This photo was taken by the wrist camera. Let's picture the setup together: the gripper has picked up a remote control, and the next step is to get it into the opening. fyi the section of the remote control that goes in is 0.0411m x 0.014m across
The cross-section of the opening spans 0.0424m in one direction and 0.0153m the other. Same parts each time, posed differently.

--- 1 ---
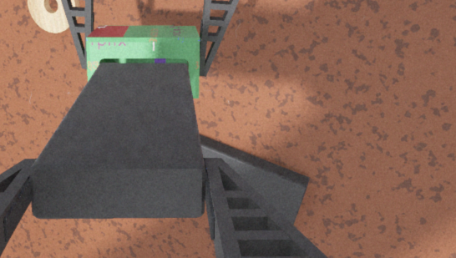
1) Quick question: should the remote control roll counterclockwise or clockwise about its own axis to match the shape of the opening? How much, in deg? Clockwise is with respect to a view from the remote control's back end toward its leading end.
0.0°
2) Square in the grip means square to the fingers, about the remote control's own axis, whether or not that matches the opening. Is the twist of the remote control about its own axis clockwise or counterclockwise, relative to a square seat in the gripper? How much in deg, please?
0.0°
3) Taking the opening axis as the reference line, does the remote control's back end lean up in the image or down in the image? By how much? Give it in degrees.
0.0°
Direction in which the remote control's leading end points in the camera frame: [-0.03, -0.20, 0.98]

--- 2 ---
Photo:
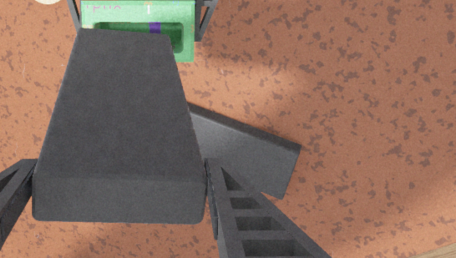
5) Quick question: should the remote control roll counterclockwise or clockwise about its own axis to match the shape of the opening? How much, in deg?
Counterclockwise, 5.8°
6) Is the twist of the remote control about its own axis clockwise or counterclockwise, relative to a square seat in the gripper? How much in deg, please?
Clockwise, 6.2°
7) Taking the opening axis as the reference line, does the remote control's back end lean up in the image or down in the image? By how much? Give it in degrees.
Down, 7.2°
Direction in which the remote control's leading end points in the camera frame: [-0.11, -0.36, 0.93]

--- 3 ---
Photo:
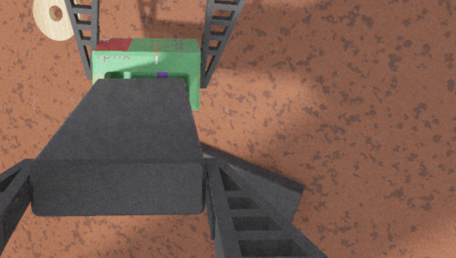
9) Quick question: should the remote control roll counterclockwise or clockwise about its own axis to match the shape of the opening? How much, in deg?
Clockwise, 0.8°
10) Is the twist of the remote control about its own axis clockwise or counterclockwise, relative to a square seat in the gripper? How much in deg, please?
0.0°
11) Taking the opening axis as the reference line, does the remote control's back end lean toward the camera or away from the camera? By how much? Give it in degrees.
Toward, 4.4°
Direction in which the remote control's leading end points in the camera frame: [-0.04, -0.13, 0.99]

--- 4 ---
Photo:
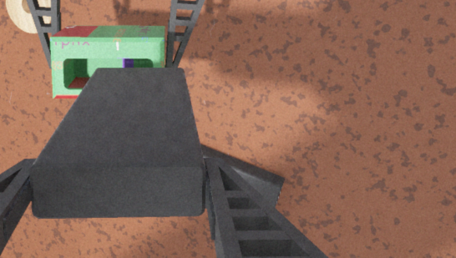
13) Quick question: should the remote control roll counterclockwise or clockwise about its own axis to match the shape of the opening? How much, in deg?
0.0°
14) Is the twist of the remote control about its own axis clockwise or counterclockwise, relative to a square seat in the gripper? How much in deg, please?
0.0°
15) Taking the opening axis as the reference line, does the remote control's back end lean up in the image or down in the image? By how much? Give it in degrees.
Up, 1.2°
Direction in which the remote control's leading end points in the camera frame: [-0.05, -0.18, 0.98]

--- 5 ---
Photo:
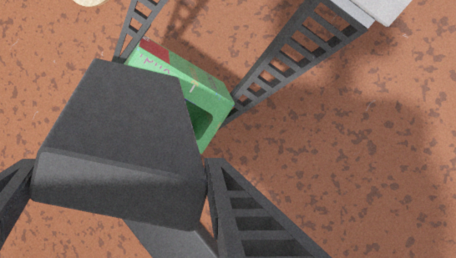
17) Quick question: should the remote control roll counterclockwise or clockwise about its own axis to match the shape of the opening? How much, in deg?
Clockwise, 17.4°
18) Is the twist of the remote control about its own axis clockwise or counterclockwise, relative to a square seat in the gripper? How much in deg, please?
Clockwise, 13.9°
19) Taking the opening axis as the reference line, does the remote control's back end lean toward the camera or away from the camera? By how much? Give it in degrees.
Toward, 0.7°
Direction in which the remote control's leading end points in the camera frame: [-0.07, -0.18, 0.98]

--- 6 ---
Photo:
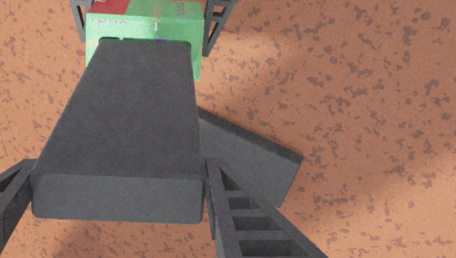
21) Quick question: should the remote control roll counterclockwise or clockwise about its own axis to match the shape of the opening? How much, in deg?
0.0°
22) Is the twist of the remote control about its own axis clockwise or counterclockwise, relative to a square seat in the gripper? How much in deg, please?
Clockwise, 3.0°
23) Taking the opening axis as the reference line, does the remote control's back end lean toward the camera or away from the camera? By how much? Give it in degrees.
Away, 0.1°
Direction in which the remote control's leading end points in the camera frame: [-0.02, -0.31, 0.95]

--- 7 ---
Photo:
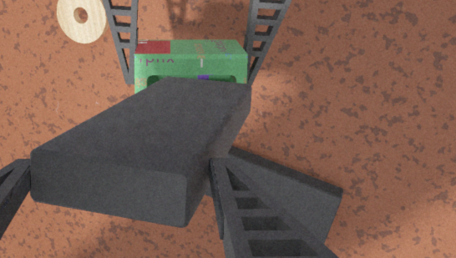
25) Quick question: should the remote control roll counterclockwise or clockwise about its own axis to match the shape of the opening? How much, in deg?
Counterclockwise, 2.0°
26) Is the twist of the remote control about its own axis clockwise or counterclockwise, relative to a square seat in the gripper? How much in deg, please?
Clockwise, 2.4°
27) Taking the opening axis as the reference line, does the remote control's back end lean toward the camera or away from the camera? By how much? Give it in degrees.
Toward, 8.1°
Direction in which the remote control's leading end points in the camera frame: [0.26, -0.12, 0.96]

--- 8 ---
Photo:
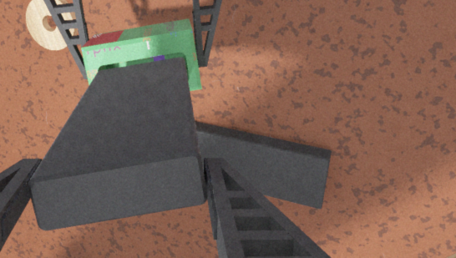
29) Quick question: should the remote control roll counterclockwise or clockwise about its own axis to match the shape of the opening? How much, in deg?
0.0°
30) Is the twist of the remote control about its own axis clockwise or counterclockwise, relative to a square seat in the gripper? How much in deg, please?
Counterclockwise, 9.9°
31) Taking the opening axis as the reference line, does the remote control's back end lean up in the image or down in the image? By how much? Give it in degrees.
0.0°
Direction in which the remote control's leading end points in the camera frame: [-0.03, -0.20, 0.98]
